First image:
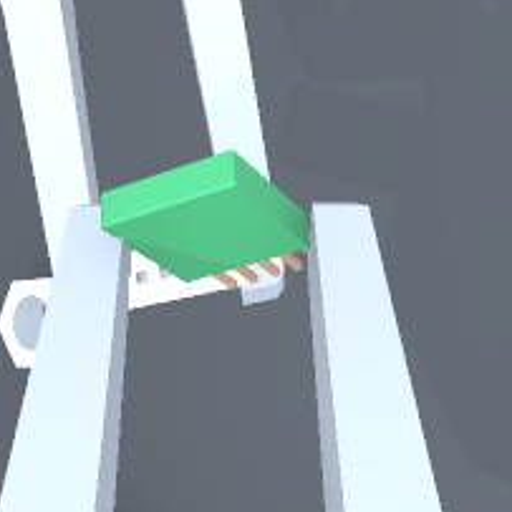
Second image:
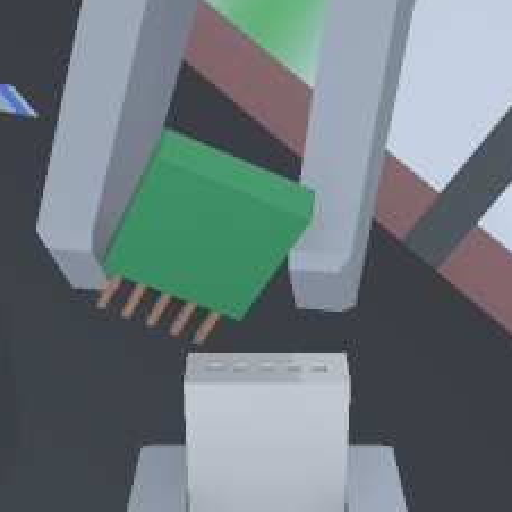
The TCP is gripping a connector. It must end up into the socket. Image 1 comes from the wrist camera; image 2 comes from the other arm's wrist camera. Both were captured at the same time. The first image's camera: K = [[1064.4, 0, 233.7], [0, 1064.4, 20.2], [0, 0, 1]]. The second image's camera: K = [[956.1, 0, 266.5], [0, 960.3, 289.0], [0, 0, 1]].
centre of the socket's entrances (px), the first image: (165, 272)
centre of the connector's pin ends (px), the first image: (277, 272)
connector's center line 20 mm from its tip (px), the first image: (179, 199)
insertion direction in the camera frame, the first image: [-0.01, 0.25, 0.97]
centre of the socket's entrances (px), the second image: (267, 367)
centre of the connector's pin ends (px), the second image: (150, 322)
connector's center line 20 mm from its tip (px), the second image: (227, 193)
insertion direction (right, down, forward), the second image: [0.00, 0.89, 0.45]
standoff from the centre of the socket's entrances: 3.7 mm
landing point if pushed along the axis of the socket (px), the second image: (152, 355)
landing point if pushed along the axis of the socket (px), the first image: (275, 273)

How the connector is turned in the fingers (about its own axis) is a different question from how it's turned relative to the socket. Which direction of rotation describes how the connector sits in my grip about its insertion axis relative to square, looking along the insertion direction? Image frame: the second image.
Counterclockwise

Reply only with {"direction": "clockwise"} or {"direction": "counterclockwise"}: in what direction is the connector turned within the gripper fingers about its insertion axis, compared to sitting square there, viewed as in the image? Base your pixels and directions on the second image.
{"direction": "counterclockwise"}

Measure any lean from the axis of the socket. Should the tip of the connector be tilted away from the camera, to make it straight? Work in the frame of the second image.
No

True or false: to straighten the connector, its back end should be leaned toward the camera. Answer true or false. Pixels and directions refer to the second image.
false

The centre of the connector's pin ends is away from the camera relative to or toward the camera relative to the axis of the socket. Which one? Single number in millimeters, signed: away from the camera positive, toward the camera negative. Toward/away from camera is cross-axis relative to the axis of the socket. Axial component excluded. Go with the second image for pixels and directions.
3.2

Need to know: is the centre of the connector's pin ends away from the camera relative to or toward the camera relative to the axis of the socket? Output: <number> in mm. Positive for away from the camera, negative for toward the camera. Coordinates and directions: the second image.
3.2

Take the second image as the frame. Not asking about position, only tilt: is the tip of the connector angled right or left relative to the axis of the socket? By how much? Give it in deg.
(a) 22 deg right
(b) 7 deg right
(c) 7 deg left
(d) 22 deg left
d

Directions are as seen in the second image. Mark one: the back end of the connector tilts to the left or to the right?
right

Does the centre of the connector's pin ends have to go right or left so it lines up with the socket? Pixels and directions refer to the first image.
left

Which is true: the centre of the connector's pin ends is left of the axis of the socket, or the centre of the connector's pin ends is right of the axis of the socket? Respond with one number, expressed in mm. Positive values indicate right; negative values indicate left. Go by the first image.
11.8
